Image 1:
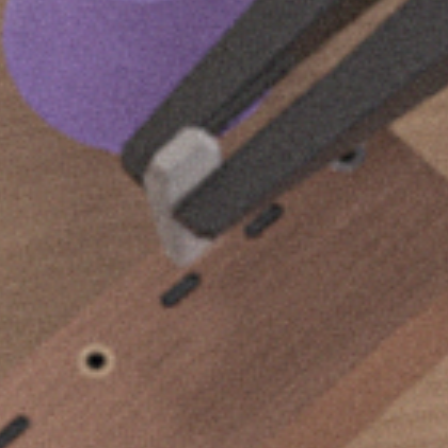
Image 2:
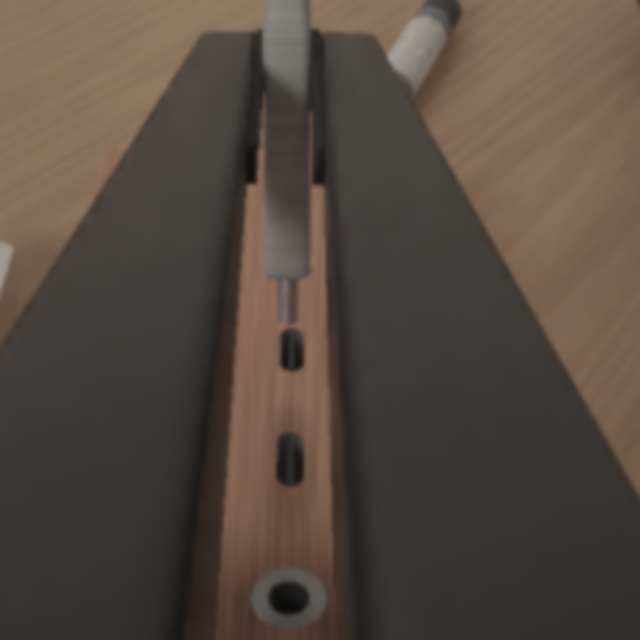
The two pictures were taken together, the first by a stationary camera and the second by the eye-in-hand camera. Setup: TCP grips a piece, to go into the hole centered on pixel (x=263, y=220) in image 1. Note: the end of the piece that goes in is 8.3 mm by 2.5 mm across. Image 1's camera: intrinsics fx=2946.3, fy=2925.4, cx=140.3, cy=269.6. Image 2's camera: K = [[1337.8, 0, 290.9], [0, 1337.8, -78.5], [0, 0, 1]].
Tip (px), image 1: (203, 250)
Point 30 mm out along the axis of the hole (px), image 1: (269, 136)
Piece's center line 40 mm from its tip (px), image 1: (180, 159)
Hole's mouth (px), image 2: (290, 458)
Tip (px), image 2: (288, 310)
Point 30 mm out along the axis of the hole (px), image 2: (291, 235)
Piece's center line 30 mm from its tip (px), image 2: (287, 79)
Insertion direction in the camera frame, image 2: [-0.01, 0.94, 0.33]
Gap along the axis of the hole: 9.4 mm
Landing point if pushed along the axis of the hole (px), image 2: (287, 372)
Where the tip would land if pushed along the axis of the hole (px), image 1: (202, 275)
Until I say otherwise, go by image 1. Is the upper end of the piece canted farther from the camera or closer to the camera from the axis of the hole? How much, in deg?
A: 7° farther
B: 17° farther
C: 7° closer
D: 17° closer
C
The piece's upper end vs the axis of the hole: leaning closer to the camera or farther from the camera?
Closer
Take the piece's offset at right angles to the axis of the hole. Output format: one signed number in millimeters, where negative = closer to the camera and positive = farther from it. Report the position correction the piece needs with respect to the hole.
11.4
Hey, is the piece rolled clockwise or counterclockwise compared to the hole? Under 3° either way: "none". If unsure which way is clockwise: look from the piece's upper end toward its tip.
none
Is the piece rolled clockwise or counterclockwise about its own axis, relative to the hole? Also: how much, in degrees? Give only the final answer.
0°
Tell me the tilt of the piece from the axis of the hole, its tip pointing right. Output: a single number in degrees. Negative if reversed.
6
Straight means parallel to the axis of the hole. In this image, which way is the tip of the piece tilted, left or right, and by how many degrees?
Right, 6 degrees
